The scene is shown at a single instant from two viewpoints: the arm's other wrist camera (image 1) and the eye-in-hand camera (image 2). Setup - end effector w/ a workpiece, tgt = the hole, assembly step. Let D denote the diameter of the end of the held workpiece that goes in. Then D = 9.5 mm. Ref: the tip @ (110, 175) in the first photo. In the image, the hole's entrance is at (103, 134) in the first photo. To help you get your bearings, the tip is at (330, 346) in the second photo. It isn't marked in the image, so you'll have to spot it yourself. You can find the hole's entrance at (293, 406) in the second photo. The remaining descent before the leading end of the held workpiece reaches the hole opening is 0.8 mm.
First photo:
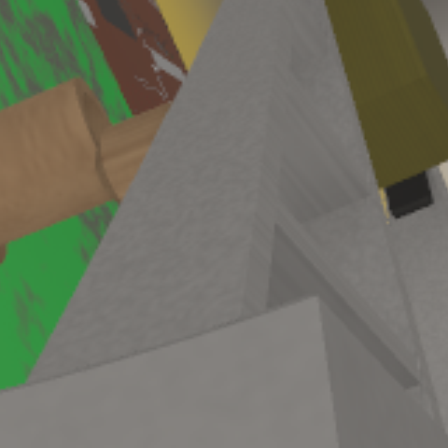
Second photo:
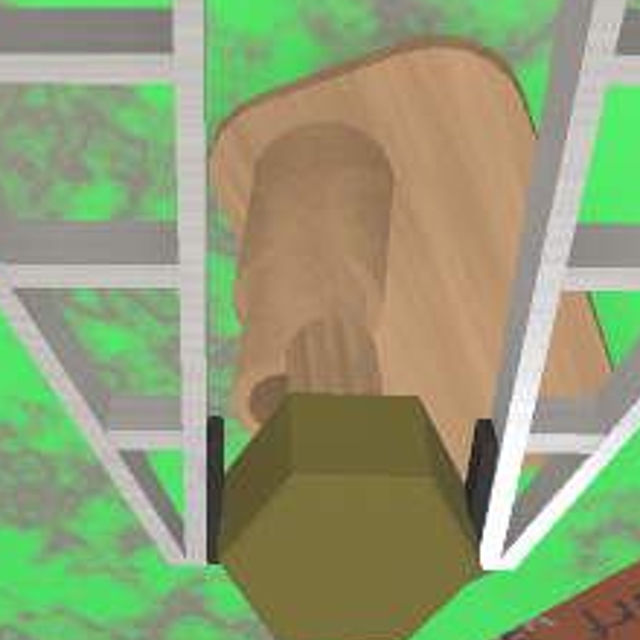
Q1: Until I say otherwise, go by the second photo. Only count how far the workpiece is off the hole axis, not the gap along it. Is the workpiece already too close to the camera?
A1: Yes
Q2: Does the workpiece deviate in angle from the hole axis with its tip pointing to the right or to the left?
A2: Left
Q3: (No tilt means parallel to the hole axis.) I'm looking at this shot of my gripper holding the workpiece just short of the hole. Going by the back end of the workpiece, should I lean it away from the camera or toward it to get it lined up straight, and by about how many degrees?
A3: Away from the camera, 11°
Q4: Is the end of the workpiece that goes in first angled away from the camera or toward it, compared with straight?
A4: away
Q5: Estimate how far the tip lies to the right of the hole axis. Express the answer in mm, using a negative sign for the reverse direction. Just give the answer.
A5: 3.2
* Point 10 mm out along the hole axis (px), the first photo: (185, 97)
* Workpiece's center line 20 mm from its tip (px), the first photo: (287, 103)
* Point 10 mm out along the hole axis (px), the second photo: (284, 472)
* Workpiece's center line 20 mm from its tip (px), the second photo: (341, 462)
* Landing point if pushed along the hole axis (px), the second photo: (331, 341)
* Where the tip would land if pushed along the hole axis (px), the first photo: (103, 177)
